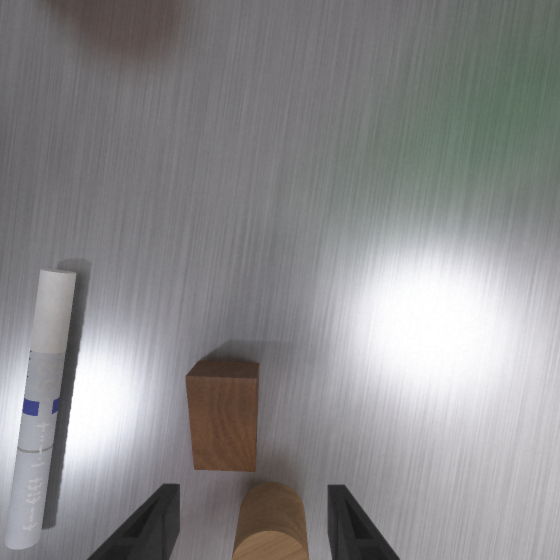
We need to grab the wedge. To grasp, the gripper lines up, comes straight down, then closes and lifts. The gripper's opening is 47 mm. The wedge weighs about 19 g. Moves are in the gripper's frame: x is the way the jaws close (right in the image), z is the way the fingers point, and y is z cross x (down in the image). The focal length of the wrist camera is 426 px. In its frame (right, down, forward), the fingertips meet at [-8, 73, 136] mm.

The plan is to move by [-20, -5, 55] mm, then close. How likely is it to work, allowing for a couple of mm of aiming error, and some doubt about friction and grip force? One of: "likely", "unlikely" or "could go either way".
unlikely

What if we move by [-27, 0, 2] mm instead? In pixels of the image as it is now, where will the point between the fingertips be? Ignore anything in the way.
[169, 503]

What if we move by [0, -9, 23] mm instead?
[257, 448]
